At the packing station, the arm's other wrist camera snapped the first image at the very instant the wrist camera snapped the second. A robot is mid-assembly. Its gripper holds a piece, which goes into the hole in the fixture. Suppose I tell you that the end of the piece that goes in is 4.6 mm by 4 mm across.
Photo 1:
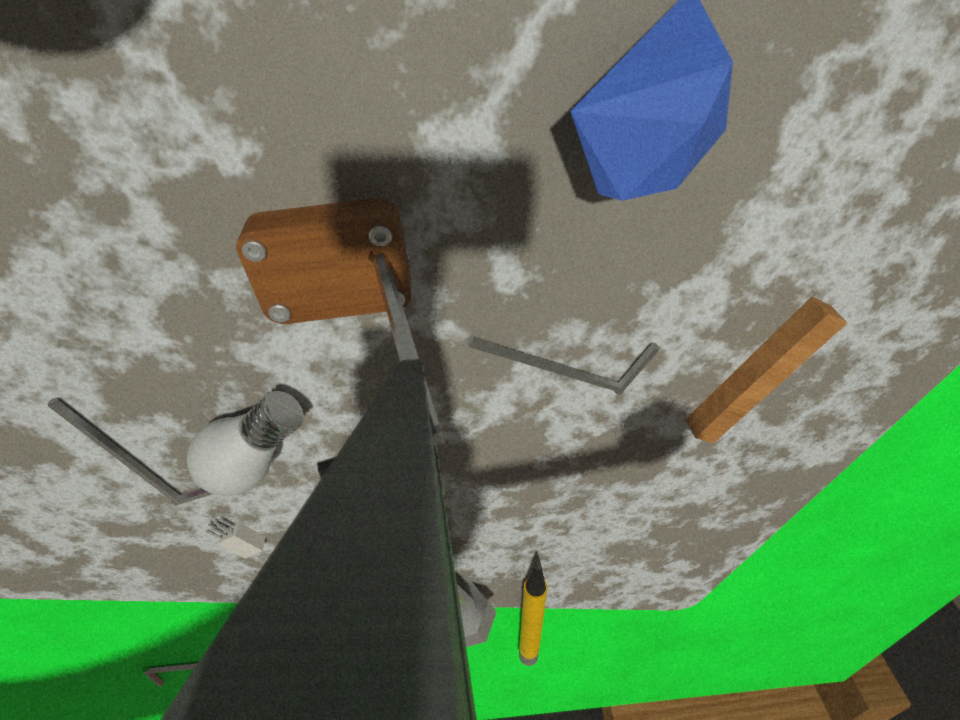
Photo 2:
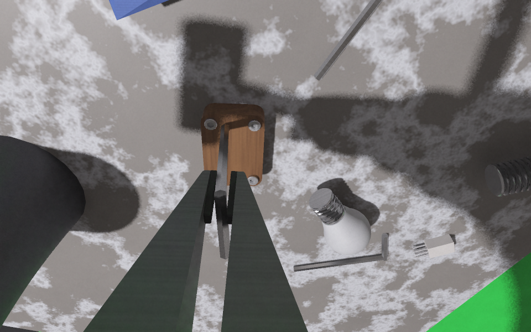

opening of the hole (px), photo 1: (376, 257)
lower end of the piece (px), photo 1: (379, 259)
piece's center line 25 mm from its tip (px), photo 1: (394, 309)
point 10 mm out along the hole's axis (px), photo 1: (375, 274)
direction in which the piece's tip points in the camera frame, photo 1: [-0.29, -0.68, 0.67]
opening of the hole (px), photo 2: (225, 128)
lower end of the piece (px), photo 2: (225, 127)
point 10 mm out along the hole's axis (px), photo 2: (223, 138)
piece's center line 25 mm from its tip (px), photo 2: (223, 146)
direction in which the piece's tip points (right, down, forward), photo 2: [-0.08, -0.44, 0.89]
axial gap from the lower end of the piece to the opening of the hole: 0.0016 m
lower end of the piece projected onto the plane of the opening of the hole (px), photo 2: (225, 126)
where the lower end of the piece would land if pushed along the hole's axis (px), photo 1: (380, 256)

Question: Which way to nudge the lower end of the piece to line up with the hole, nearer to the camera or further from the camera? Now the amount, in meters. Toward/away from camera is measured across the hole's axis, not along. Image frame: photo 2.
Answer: 0.0011 m further

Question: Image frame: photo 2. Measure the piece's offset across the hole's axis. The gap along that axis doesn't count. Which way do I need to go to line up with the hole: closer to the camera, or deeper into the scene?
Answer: Deeper into the scene.

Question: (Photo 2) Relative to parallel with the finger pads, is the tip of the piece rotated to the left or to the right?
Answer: left

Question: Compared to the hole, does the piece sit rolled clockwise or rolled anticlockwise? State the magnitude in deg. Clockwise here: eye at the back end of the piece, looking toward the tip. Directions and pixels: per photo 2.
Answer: 3° anticlockwise

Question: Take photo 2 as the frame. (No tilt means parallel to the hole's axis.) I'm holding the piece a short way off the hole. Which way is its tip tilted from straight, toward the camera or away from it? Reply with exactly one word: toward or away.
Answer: away

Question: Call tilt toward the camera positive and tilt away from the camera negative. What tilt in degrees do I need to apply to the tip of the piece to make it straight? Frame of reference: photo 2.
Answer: +11°

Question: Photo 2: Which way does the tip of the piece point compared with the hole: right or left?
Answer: Left

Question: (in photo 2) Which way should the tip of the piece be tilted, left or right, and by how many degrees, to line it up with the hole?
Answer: Right, 2 degrees

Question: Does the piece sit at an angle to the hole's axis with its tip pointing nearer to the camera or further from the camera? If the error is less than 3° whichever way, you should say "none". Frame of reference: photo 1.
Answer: none
